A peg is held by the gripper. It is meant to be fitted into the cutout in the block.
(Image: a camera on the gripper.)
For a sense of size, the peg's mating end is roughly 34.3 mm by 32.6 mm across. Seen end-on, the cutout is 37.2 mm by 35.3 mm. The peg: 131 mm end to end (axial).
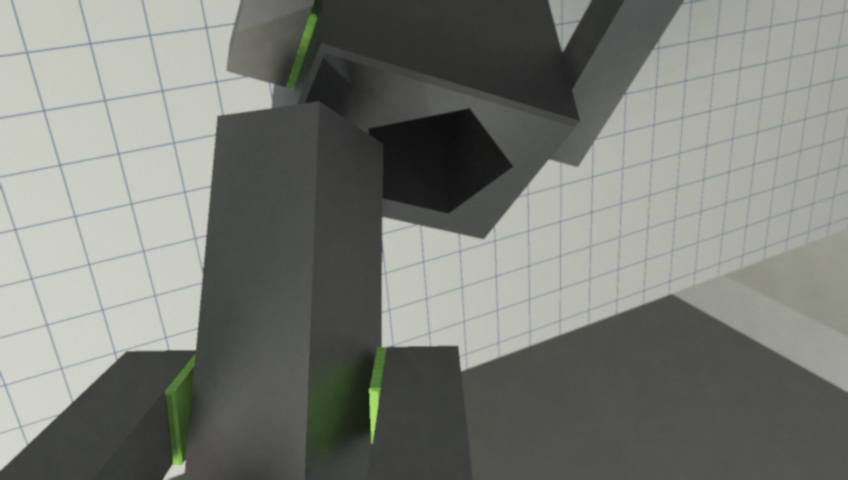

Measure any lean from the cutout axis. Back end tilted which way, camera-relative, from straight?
Away from the camera.

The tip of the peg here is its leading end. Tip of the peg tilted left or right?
Right

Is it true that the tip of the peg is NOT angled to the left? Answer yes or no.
yes

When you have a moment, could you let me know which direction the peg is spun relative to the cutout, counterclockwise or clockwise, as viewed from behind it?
Counterclockwise

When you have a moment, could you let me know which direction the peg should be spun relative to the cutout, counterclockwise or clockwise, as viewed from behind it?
Clockwise

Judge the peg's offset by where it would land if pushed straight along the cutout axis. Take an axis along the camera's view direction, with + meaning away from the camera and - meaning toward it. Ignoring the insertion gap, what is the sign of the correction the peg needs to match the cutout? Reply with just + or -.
+

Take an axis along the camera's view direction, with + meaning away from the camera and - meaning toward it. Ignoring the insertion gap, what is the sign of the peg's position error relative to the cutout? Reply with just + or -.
-

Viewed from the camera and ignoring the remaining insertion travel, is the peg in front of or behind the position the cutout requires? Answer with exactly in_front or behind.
in_front

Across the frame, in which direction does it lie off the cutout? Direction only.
left

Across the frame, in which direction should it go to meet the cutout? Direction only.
right
